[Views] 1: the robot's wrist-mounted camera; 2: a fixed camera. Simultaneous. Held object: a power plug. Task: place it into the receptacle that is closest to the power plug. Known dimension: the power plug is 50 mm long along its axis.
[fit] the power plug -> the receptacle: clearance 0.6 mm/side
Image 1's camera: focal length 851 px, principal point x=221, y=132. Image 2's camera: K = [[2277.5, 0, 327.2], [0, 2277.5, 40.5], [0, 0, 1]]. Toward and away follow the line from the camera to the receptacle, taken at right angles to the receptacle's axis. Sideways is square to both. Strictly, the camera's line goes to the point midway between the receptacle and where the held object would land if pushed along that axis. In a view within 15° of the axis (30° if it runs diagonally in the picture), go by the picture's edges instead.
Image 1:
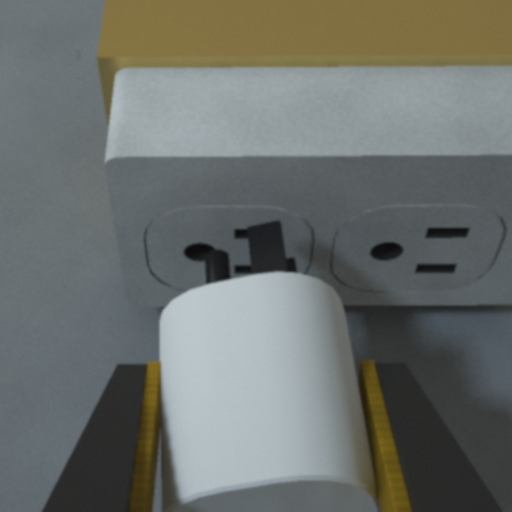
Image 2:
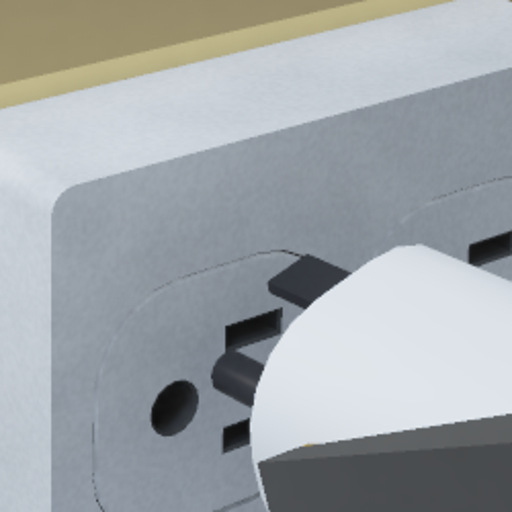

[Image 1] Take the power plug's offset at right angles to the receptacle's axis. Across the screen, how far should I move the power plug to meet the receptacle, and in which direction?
3.3 mm to the left
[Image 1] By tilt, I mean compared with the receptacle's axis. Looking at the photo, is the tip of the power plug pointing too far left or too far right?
It's pointing too far left.
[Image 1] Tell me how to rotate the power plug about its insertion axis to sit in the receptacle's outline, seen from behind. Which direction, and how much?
Clockwise, 15.2 degrees
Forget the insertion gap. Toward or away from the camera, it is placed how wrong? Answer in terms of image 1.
Too much toward the camera
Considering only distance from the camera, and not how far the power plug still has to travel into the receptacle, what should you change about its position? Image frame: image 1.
Move it farther from the camera
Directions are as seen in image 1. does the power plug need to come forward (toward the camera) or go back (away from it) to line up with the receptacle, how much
back, 7.0 mm
